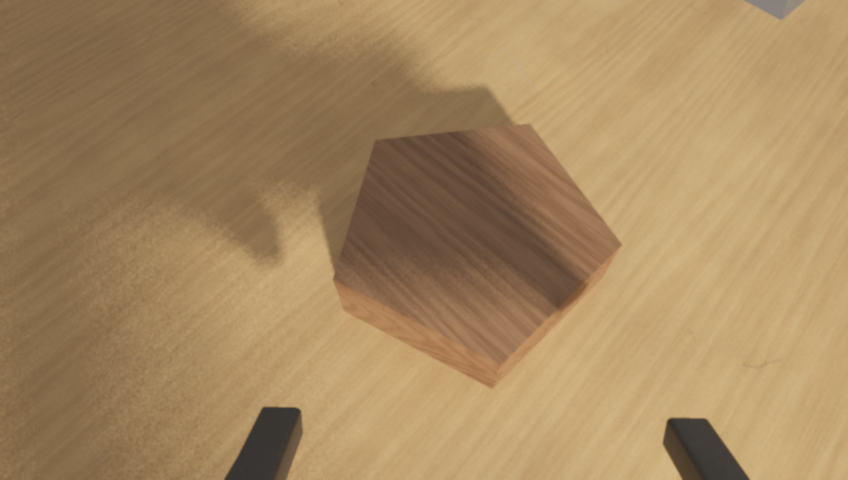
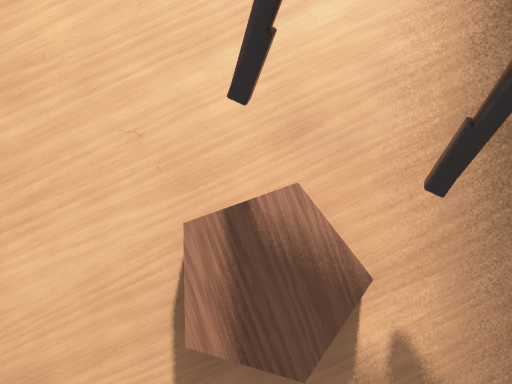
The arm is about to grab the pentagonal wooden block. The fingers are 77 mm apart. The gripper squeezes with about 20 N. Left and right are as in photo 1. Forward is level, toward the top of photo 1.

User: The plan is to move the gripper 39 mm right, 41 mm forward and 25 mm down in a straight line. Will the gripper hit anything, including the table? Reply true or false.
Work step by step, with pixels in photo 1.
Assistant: Path of the gripper's tip: (481, 425) to (601, 295)
Height above the table: 39 mm to 14 mm
After 43 mm, a finger hits the pentagonal wooden block at (424, 324).
Answer: true
